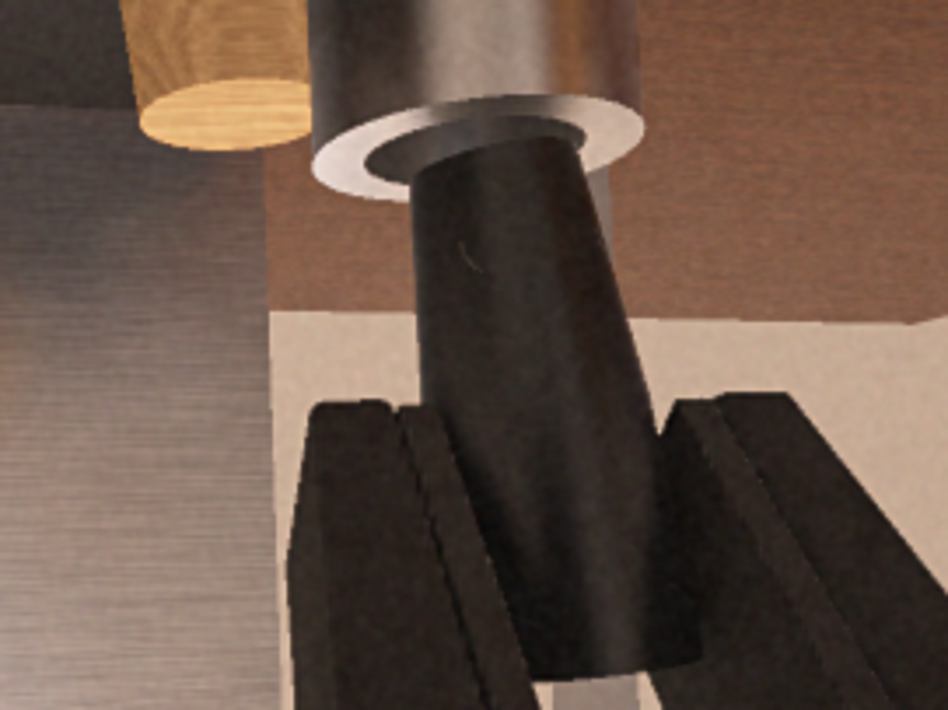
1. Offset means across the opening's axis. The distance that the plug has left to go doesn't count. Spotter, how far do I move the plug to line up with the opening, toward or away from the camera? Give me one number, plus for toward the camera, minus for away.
-4 mm
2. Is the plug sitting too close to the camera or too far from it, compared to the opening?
Too close
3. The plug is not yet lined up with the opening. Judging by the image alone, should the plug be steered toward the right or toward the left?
Toward the left
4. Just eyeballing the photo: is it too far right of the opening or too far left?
It's too far right.
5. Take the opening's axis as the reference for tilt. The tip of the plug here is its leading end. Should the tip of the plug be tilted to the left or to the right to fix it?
The tip should be tilted to the right.
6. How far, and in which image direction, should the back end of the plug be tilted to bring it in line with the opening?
6.2° to the left
